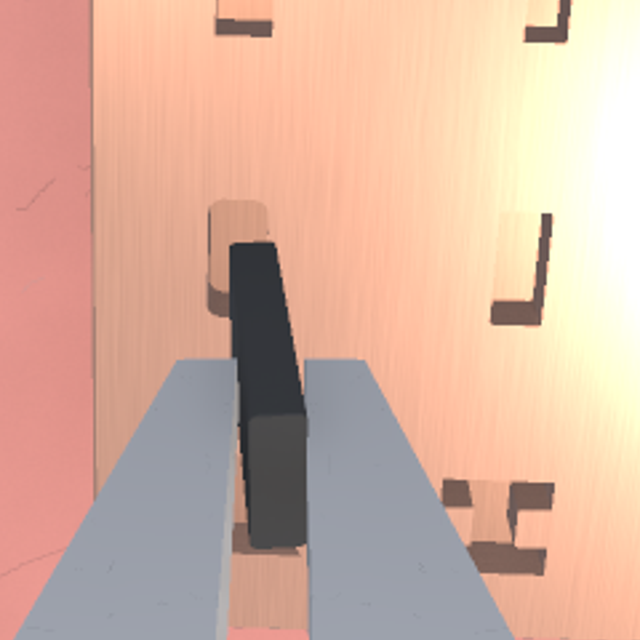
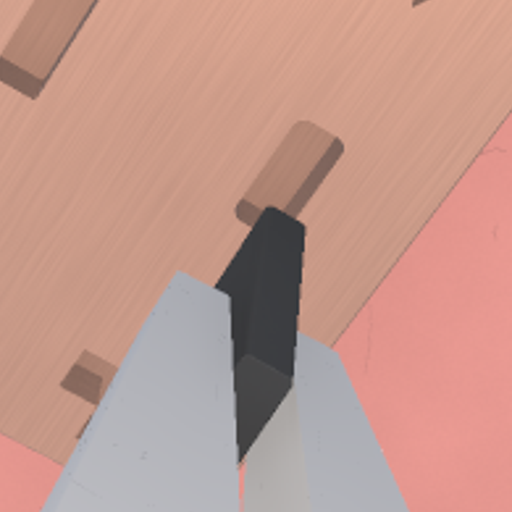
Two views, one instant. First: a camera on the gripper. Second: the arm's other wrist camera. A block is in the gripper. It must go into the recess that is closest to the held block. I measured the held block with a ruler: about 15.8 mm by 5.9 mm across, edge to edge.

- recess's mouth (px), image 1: (237, 259)
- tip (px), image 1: (253, 298)
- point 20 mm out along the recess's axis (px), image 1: (231, 332)
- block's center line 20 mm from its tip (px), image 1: (265, 387)
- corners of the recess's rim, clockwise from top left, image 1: (208, 198), (268, 200), (264, 318), (206, 316)
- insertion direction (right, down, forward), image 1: [0.01, -0.33, 0.94]
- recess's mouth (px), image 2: (288, 180)
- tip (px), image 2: (256, 263)
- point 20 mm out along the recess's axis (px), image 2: (292, 249)
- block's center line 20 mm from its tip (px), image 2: (244, 341)
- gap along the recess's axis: 19 mm
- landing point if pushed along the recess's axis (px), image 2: (256, 195)
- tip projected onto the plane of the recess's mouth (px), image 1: (256, 231)
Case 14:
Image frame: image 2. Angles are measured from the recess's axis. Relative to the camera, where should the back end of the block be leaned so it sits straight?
Away from the camera
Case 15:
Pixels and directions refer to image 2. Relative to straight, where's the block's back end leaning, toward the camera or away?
It's leaning toward the camera.
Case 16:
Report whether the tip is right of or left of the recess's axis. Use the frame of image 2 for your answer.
left
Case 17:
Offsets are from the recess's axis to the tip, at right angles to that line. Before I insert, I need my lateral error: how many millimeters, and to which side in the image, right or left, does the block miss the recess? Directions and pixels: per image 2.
5 mm, left
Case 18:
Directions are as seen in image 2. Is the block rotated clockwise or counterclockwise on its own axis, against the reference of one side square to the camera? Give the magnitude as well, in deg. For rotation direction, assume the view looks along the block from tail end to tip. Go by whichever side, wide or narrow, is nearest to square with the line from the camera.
22° clockwise
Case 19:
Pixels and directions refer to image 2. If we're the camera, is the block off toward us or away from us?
away from us
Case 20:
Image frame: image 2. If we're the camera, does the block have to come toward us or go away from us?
toward us
